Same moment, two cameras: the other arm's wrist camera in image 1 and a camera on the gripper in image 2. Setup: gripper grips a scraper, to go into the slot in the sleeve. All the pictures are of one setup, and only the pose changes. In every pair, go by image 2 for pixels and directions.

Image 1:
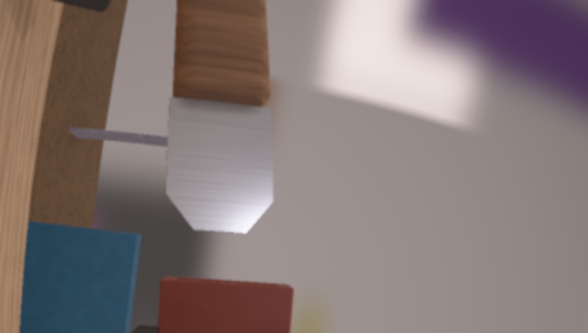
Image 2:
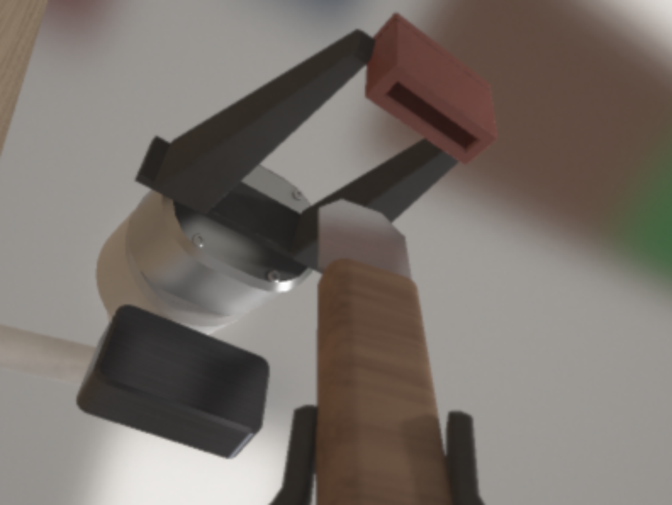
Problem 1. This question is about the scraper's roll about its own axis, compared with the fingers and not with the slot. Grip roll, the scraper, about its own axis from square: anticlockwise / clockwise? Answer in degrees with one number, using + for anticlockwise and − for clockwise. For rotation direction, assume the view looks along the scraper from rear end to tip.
-24.0
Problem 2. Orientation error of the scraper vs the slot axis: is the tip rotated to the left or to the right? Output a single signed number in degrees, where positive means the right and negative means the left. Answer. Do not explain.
-5.1
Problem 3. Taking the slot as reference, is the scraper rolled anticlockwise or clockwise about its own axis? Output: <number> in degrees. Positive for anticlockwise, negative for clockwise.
+13.3
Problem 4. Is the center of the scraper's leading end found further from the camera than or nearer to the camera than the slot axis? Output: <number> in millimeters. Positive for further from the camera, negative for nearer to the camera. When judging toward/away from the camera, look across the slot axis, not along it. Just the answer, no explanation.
+20
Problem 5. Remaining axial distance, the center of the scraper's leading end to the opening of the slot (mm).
14 mm

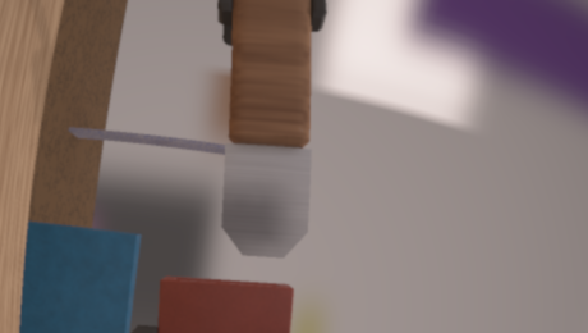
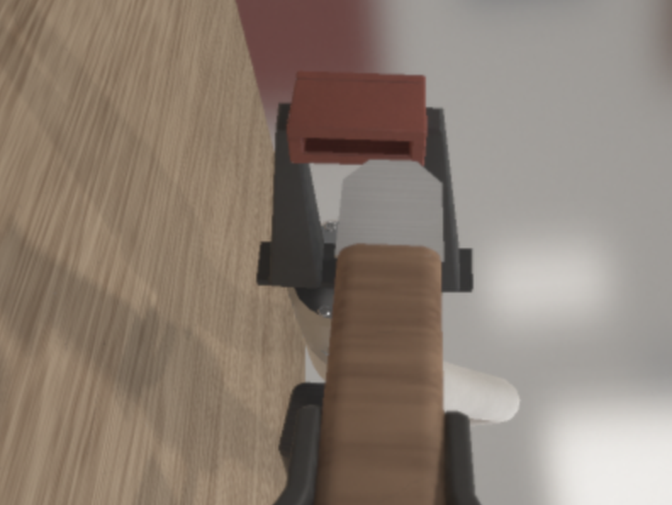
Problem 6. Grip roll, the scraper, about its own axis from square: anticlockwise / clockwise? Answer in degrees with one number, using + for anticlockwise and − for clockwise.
0.0
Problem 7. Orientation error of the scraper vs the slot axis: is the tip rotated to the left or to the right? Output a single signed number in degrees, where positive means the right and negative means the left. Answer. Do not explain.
+0.3
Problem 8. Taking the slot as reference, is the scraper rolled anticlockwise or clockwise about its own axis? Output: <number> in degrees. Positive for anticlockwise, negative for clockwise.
0.0
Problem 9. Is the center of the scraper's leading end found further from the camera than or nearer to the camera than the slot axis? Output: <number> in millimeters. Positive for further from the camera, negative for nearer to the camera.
-3
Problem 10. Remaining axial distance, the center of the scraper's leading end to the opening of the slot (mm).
8 mm

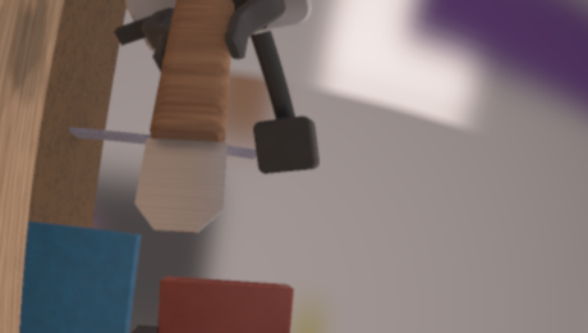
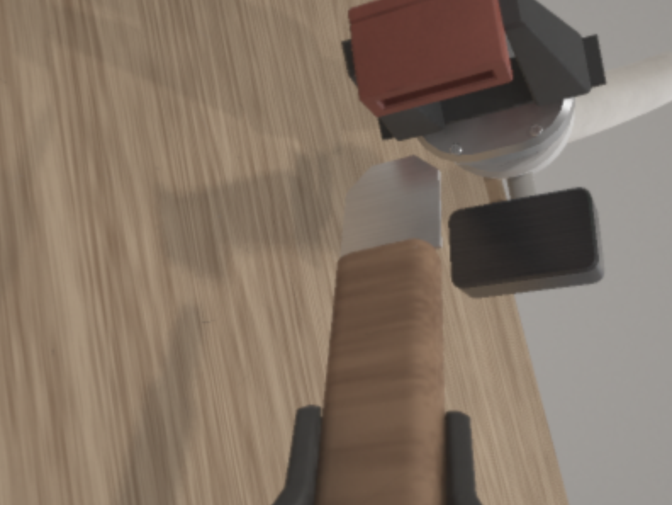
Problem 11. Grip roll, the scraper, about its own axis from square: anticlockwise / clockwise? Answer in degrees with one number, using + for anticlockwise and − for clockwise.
+22.5
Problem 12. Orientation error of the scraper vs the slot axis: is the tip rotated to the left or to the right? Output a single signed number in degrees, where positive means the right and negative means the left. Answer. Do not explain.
+5.9
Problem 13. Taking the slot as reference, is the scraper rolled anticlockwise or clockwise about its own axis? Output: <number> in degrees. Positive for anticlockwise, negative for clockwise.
+1.2
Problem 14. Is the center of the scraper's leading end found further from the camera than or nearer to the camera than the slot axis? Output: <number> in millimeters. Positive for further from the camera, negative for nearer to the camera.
+8
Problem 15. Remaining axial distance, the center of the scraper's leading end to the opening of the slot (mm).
14 mm

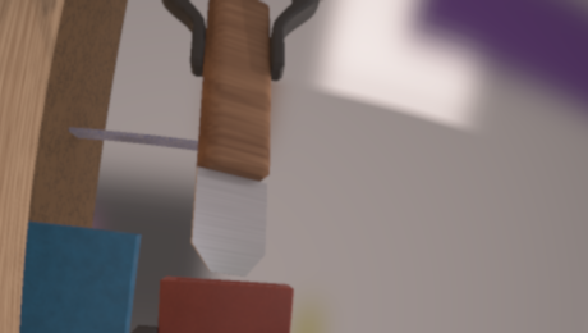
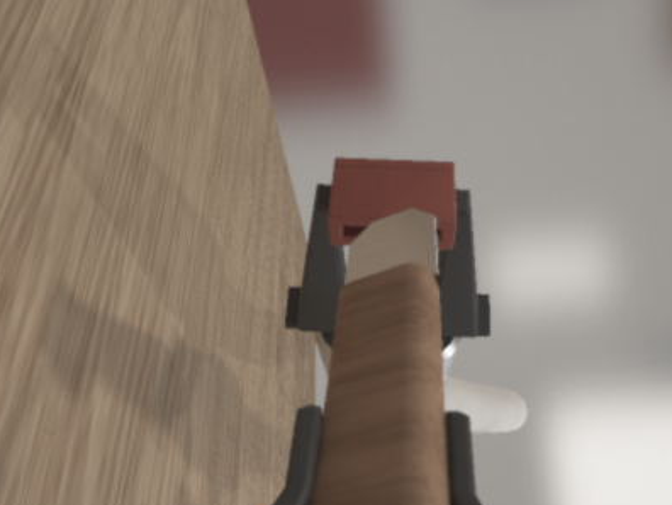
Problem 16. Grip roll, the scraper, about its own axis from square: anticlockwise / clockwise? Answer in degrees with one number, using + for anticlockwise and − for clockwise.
+25.7
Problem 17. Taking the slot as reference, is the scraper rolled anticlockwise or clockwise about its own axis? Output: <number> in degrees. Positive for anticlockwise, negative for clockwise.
+25.7
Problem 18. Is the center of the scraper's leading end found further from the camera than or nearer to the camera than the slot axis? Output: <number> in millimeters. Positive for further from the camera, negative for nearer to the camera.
-10
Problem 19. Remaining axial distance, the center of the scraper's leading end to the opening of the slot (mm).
1 mm
